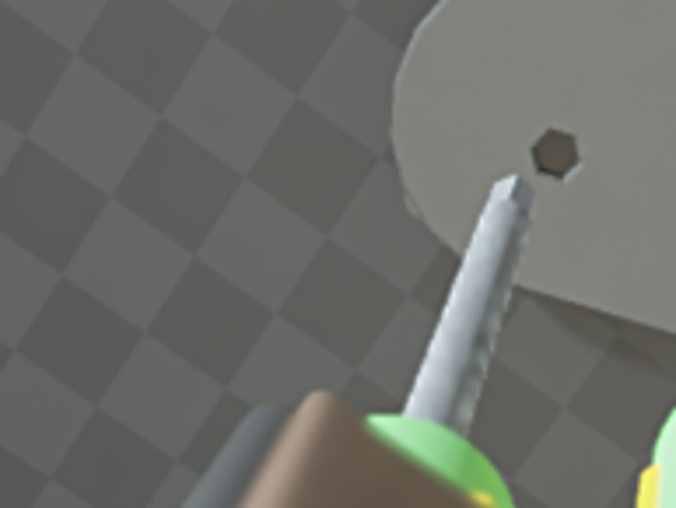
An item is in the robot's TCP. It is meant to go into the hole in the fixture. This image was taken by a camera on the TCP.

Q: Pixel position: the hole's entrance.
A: (556,156)
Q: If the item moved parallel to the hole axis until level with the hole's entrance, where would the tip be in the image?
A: (533,148)
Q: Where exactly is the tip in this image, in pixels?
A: (515,197)
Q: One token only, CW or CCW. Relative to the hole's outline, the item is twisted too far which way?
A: CW
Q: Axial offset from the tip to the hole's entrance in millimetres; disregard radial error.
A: Unclear when looking along the axis: about 11 to 37 mm. A side view would help.
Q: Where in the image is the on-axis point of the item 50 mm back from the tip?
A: (457,361)
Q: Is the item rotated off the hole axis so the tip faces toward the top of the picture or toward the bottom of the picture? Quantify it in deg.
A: up, 0.9 degrees
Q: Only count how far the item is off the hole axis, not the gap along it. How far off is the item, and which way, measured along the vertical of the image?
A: 0.7 mm toward the top
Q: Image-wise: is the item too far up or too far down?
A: Too far up
